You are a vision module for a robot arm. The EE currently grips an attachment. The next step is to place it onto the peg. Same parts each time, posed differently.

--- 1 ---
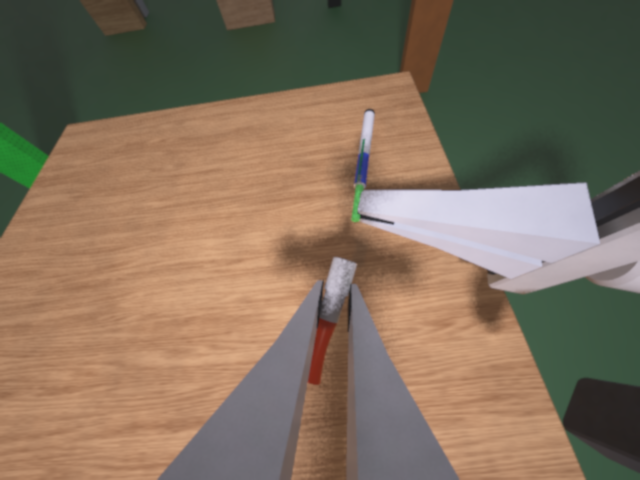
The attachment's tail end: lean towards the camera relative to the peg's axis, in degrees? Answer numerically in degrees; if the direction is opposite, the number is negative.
-15
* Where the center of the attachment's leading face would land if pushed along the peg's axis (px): (350, 220)

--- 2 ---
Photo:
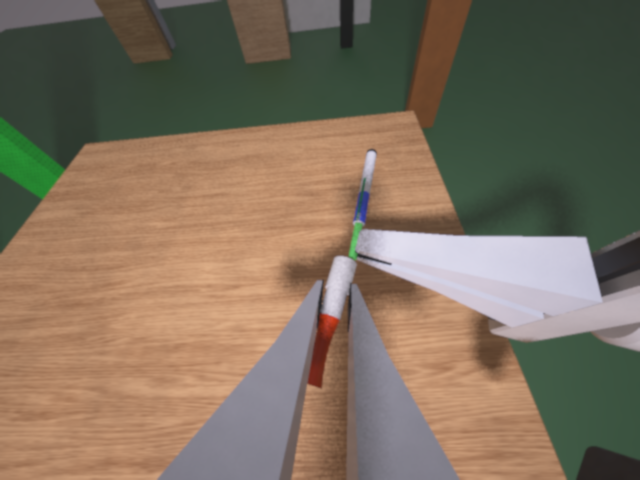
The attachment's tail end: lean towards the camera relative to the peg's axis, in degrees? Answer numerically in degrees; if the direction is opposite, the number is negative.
0
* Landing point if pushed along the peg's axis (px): (346, 257)

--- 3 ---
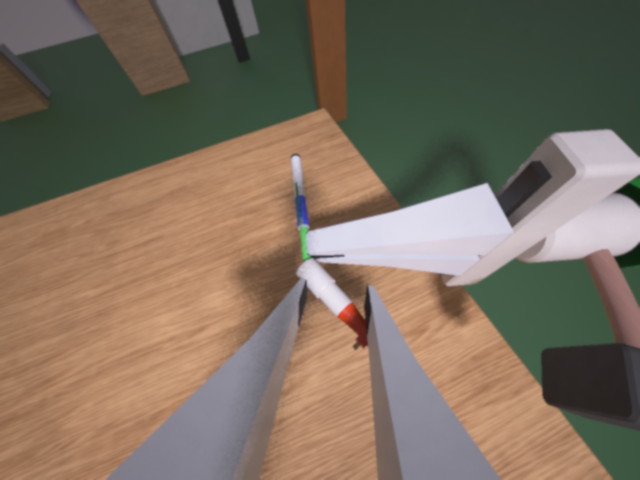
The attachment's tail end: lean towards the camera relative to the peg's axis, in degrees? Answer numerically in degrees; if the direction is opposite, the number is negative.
2
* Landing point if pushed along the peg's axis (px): (304, 261)

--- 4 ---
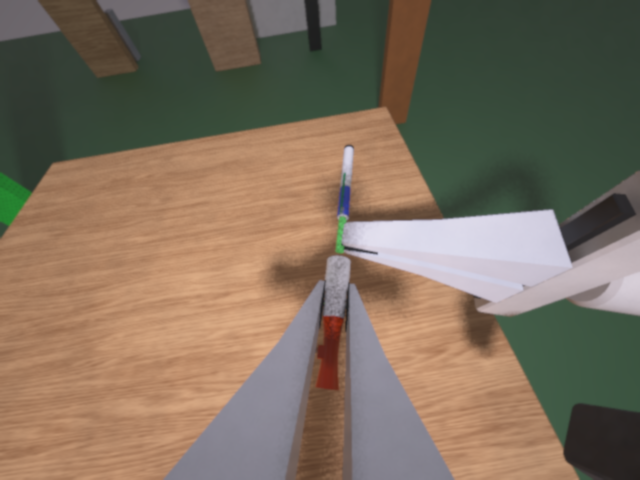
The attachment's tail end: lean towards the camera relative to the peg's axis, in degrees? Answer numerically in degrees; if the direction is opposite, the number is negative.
0
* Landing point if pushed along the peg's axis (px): (339, 251)

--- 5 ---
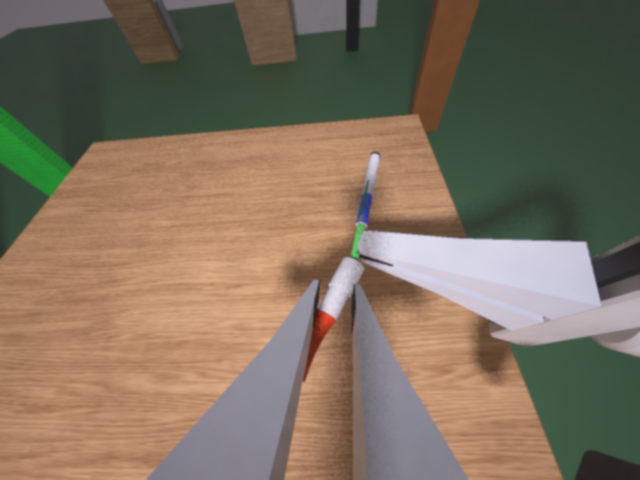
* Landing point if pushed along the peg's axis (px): (354, 257)

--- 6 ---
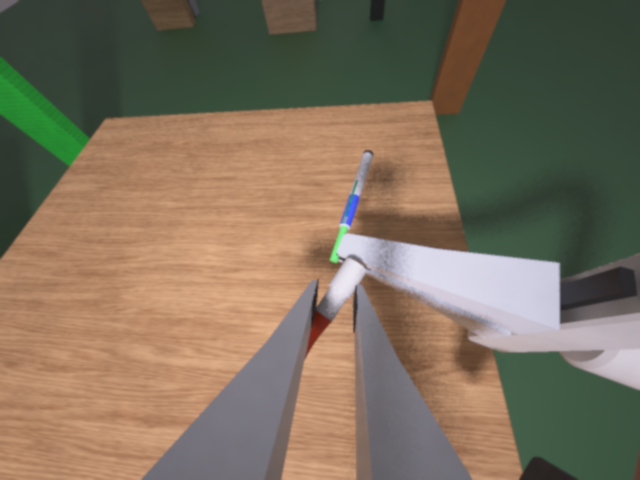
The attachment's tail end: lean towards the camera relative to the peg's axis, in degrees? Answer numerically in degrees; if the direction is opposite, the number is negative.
-8
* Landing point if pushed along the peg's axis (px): (357, 261)

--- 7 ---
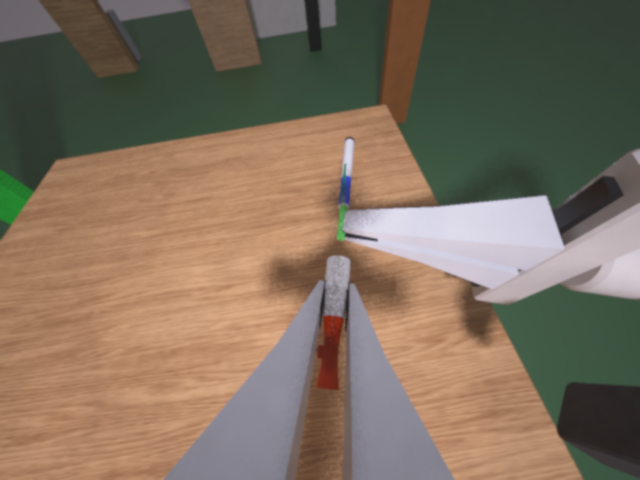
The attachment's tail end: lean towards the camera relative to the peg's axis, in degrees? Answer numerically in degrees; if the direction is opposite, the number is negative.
0
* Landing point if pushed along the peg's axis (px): (340, 238)

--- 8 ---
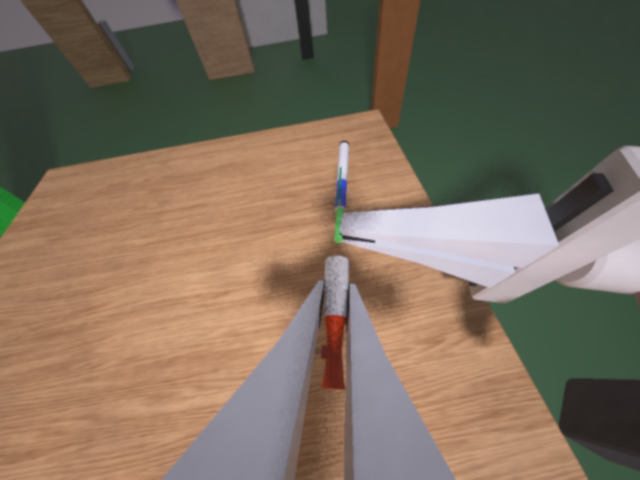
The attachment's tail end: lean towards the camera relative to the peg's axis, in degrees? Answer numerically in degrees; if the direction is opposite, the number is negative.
1
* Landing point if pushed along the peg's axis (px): (338, 240)
